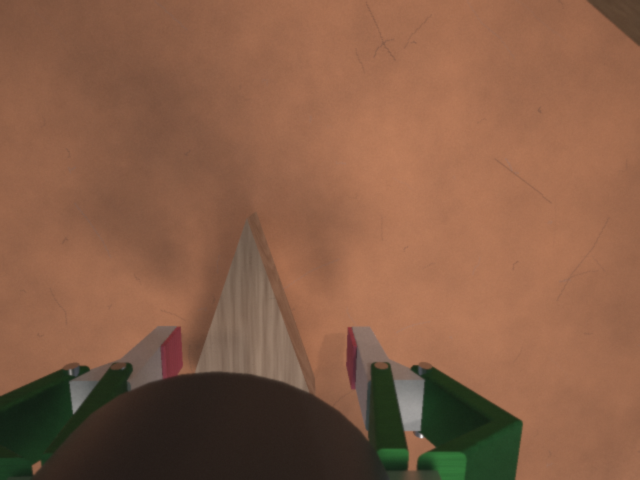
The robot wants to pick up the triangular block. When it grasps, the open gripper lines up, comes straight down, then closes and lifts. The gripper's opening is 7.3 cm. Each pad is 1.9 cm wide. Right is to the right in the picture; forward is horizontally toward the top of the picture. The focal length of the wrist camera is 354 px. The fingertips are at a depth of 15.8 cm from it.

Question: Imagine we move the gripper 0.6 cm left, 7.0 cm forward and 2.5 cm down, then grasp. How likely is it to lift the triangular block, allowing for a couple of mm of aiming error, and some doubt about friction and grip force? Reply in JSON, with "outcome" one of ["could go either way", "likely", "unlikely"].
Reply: {"outcome": "unlikely"}

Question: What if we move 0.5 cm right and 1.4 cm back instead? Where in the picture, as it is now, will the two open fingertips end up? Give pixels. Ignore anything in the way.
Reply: (194, 376) and (356, 375)

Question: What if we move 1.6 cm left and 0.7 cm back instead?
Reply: (147, 362) and (311, 362)
